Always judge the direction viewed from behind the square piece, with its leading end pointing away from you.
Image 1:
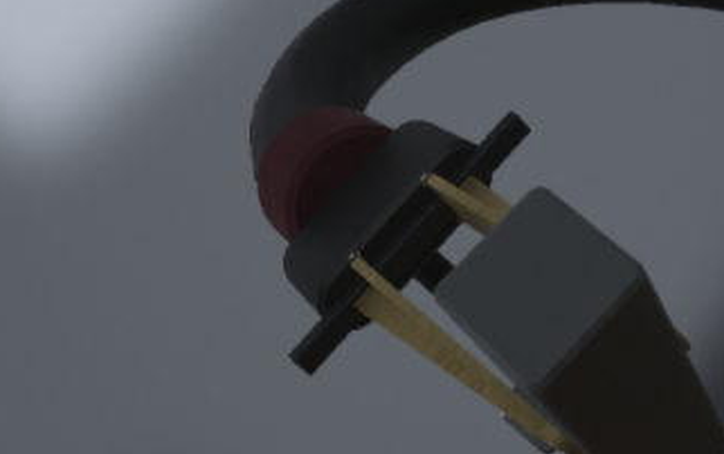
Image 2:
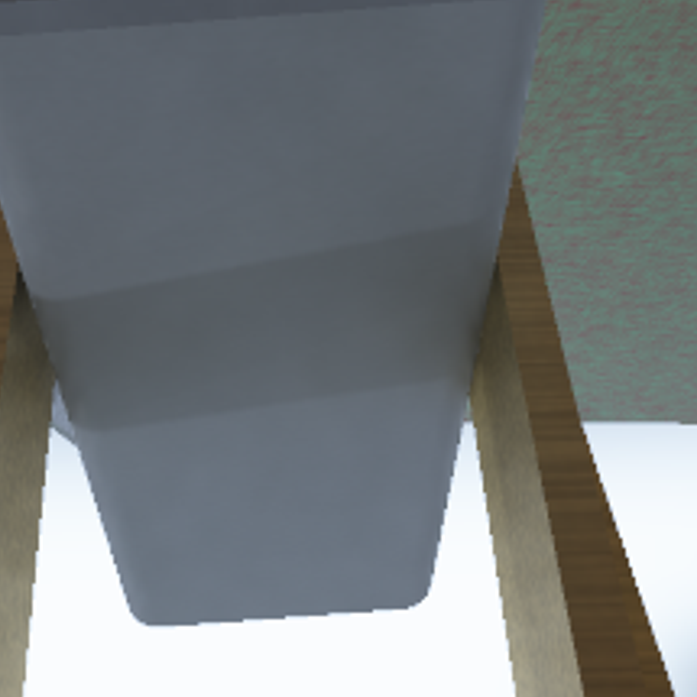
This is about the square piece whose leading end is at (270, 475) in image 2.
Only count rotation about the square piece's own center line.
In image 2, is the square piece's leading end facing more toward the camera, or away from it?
Away

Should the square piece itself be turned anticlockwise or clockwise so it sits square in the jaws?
Clockwise

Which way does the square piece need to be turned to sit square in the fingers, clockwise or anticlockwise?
Clockwise
